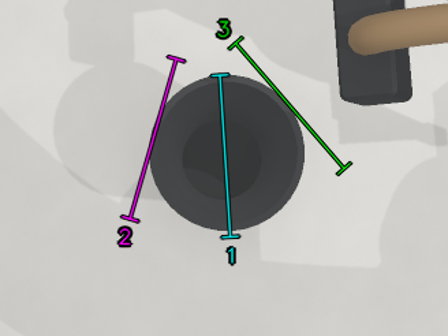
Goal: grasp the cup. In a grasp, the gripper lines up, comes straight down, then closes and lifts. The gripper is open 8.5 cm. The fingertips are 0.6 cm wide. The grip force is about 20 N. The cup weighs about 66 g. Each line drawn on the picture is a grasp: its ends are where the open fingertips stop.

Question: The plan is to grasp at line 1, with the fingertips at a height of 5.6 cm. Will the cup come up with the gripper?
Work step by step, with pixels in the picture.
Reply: Open fingertips: (219, 75) and (230, 236)
Way in: clear.
The fingers overlap it by 4.1 cm from their tips.
Width at the pads: 6.9 cm
Once gripped, the pads press on it head-on.
Weight: about 66 g
Center of mass: (223, 156), 0.1 cm horizontally from the middle of where it's gripped
The pads can hold that.
Answer: Yes
